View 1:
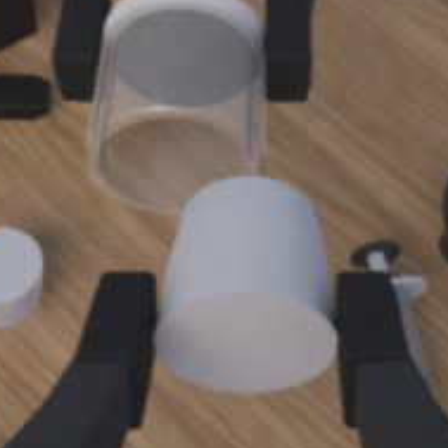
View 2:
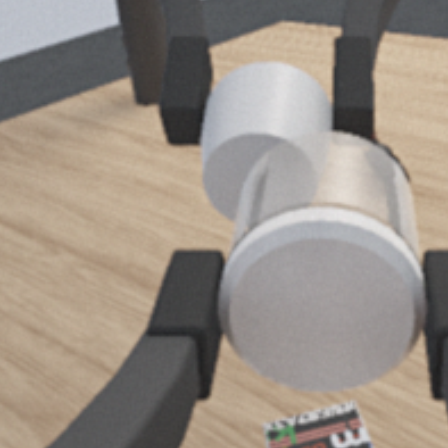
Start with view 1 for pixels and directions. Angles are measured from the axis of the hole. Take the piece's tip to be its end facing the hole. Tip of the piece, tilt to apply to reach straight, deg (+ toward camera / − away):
5.7°
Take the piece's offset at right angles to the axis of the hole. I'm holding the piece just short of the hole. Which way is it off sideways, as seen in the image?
Right.
